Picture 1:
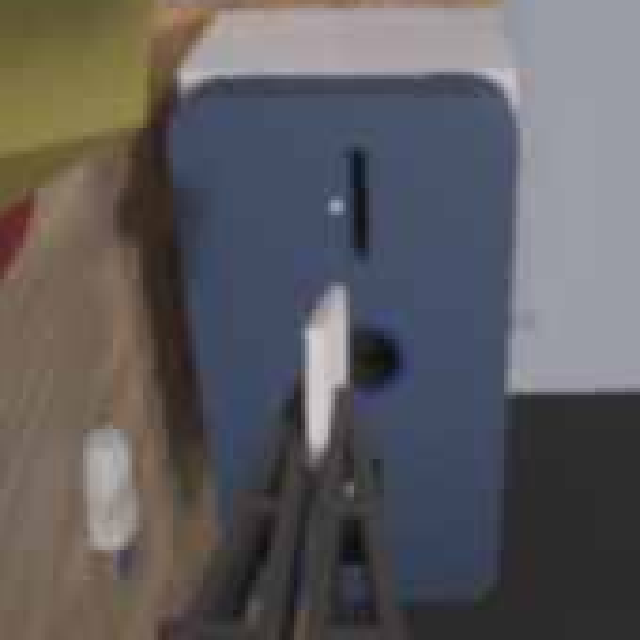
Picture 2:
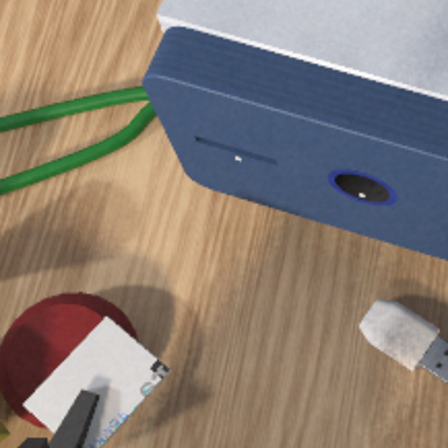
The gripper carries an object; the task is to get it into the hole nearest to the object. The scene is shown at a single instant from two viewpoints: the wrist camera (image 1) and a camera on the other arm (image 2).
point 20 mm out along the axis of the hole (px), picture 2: (212, 209)

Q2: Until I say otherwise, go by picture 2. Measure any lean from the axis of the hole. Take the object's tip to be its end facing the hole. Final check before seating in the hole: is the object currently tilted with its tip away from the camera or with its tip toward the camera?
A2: It is tilted with its tip 8° toward the camera.

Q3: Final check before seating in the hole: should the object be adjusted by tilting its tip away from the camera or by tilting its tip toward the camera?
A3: It should be adjusted by tilting its tip 8° away from the camera.
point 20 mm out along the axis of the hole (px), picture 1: (353, 251)
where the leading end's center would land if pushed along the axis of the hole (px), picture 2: (222, 146)
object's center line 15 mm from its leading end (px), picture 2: (100, 384)
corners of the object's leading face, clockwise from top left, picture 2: (106, 315), (109, 317), (171, 370), (170, 369)
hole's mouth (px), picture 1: (358, 205)
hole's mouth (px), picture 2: (236, 150)
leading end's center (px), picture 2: (139, 343)
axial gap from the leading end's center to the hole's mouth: 64 mm
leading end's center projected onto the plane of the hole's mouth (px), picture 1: (359, 186)

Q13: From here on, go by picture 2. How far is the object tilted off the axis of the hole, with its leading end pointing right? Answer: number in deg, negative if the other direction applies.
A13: +20

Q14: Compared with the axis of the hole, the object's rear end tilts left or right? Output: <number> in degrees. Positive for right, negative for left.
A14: -20
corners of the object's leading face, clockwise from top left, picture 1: (331, 286), (345, 286), (346, 438), (333, 438)
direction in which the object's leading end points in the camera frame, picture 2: [0.63, -0.74, 0.24]
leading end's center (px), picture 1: (339, 363)

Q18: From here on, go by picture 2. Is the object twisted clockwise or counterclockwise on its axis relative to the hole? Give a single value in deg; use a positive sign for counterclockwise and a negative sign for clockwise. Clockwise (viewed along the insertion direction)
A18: 0
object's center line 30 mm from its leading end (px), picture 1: (318, 421)
